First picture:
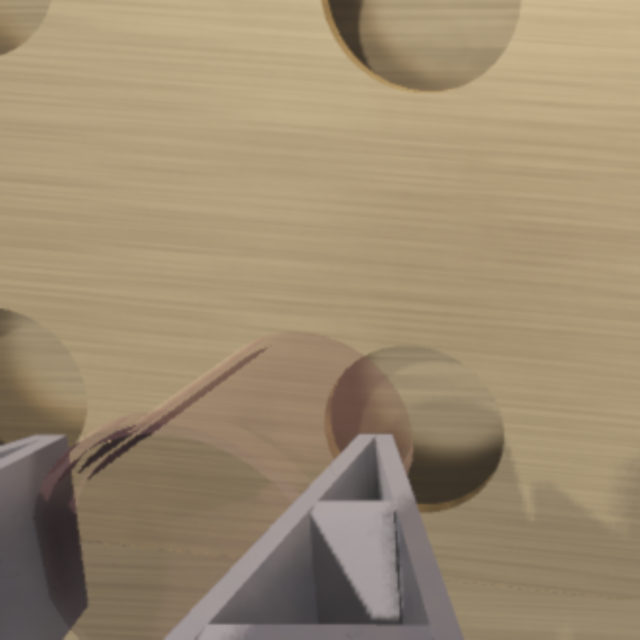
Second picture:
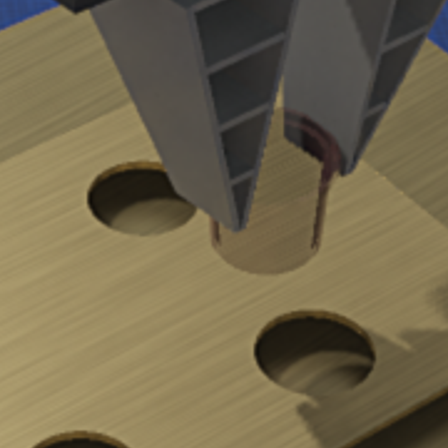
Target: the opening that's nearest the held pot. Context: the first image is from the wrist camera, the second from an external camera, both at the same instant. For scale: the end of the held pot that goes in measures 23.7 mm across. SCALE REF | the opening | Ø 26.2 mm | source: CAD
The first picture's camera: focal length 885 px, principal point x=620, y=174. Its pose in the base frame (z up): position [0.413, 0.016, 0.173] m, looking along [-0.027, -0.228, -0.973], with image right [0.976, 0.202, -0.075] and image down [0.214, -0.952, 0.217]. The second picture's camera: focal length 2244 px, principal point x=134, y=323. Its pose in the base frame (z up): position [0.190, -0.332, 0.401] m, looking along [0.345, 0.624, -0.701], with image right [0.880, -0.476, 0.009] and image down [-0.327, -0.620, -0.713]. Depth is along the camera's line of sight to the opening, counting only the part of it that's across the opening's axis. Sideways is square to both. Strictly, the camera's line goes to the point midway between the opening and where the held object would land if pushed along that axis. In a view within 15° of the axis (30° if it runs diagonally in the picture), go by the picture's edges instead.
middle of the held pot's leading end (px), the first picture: x=310, y=430
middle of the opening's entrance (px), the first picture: x=413, y=431
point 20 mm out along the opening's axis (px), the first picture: x=363, y=513
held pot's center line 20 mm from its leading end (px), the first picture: x=204, y=549
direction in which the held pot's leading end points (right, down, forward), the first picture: [0.14, -0.26, 0.96]
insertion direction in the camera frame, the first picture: [0.07, -0.22, 0.97]
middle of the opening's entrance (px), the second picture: x=314, y=351
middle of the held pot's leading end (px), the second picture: x=265, y=233
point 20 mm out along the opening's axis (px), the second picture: x=321, y=284
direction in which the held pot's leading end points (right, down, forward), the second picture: [0.01, 0.66, 0.75]
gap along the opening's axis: 26.0 mm
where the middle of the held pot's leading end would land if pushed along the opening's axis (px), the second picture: x=259, y=322
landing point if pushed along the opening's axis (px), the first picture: x=388, y=337
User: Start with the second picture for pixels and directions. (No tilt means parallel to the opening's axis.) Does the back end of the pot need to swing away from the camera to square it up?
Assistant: Yes
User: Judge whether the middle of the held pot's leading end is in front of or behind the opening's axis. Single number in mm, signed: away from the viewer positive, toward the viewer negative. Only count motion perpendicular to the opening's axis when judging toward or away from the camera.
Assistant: +7.8
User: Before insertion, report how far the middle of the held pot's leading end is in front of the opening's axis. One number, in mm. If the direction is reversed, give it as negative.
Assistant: -7.8
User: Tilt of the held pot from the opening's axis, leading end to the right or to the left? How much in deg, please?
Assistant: right, 0.9 deg
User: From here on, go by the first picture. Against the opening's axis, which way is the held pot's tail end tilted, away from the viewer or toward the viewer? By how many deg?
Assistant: away, 4.1 deg
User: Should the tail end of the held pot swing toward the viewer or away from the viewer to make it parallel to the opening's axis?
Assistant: toward
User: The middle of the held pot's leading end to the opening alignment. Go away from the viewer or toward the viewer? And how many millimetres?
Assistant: away, 10.0 mm
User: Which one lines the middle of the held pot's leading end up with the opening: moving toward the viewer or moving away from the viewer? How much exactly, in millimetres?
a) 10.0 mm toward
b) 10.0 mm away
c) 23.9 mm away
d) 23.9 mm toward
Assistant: b
